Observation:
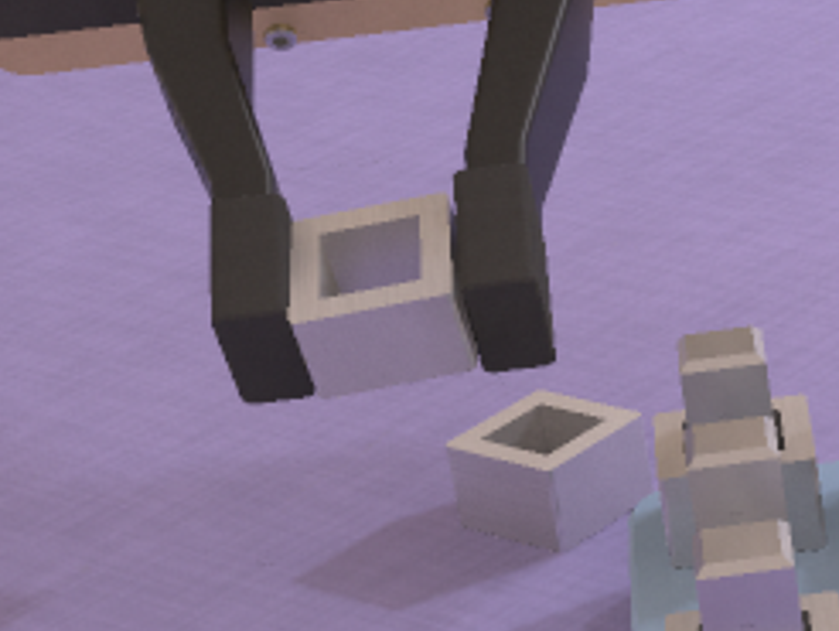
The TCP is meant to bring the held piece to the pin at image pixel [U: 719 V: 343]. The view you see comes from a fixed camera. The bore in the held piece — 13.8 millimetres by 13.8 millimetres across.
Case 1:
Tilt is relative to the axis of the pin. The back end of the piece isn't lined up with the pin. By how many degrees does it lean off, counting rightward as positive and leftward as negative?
-6°

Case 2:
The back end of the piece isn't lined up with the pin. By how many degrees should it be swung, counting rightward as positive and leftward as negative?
+6°

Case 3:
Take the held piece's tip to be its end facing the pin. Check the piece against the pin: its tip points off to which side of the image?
Right

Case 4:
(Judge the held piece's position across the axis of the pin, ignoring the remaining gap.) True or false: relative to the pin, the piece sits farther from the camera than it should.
True

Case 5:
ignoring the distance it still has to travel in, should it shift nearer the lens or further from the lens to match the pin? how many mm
nearer the lens, 11.2 mm

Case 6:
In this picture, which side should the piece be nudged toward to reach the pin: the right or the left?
It should be nudged toward the right.

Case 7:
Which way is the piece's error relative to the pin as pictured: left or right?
Left

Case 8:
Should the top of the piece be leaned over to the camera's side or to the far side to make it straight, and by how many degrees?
To the far side, 18 degrees.
